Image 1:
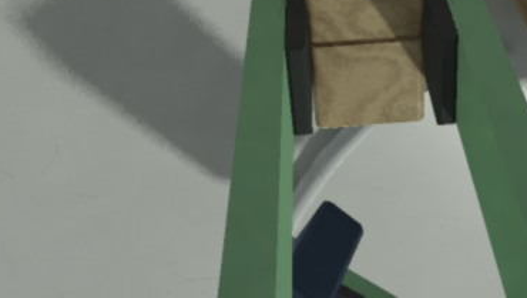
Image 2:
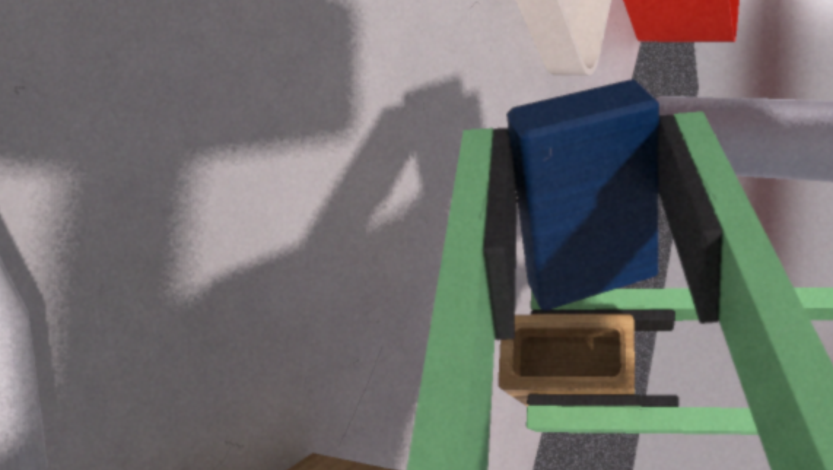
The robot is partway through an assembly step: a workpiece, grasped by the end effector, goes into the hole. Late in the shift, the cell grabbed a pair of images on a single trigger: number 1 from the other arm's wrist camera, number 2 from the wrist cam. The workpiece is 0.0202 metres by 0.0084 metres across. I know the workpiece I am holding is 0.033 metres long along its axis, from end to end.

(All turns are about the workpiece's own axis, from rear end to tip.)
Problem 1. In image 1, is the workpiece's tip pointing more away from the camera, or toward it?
Toward

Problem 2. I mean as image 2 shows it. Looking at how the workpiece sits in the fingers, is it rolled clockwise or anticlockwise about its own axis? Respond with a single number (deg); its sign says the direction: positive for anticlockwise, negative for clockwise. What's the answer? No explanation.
17.0

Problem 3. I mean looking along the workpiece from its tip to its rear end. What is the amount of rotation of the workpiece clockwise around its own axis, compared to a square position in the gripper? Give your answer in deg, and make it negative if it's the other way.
17.0
